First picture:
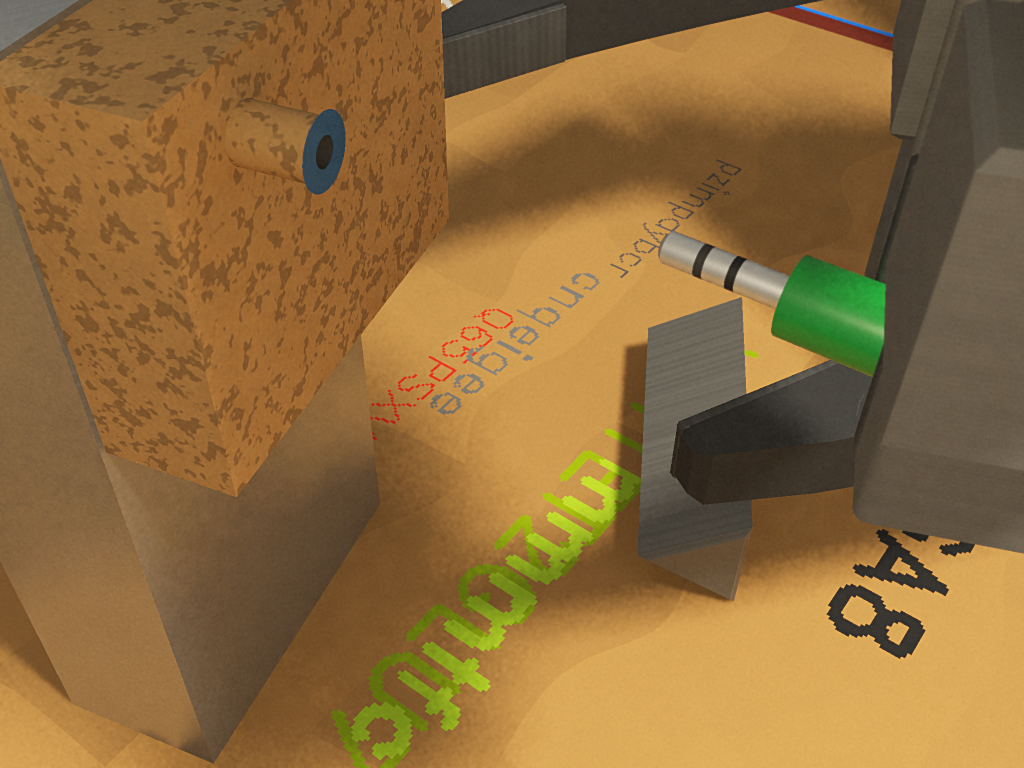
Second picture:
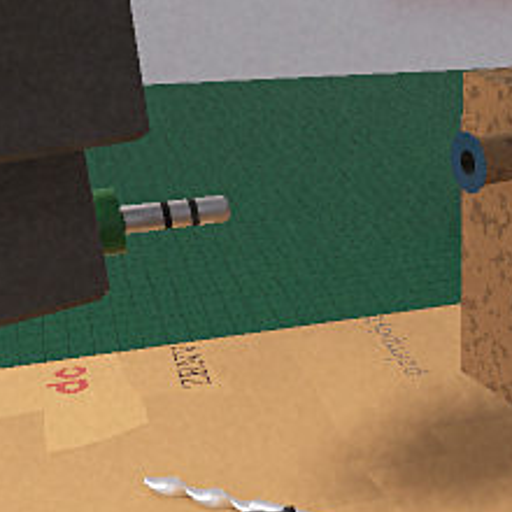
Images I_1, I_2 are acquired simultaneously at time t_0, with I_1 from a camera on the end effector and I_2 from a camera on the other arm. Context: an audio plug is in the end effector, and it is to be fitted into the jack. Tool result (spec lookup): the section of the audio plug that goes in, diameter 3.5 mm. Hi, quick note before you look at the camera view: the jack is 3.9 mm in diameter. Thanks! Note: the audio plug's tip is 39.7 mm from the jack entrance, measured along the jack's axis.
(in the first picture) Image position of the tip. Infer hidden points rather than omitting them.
[663, 245]
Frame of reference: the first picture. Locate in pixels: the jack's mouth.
[324, 152]
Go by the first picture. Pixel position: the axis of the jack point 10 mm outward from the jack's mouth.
[405, 171]
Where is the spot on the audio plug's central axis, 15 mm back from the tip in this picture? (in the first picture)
[800, 299]
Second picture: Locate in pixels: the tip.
[227, 207]
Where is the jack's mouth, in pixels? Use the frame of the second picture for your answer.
[468, 162]
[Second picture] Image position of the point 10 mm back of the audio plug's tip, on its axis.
[151, 216]
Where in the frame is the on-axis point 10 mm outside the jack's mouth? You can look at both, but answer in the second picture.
[414, 172]
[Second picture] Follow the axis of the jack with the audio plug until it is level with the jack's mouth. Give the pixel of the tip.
[464, 165]
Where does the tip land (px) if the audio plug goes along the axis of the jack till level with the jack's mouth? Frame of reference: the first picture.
[320, 161]
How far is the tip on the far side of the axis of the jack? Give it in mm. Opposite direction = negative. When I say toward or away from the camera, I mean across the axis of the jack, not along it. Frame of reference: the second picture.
1.1
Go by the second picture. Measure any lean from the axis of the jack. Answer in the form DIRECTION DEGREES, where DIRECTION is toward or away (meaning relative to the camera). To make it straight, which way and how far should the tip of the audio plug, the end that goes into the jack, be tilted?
away 11.2
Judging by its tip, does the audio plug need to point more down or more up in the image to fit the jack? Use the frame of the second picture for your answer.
up
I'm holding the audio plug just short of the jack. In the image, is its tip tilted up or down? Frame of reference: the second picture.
Down
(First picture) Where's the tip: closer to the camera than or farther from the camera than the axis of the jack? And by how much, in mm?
0.5 mm closer
